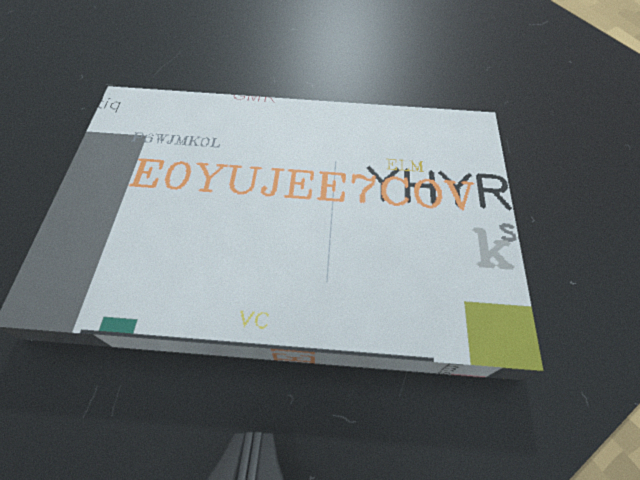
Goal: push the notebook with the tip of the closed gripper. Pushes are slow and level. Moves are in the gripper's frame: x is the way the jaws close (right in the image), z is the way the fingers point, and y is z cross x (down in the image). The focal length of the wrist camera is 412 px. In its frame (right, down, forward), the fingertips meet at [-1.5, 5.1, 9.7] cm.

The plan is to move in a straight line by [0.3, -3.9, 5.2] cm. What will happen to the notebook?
It slides along with almost no turn.
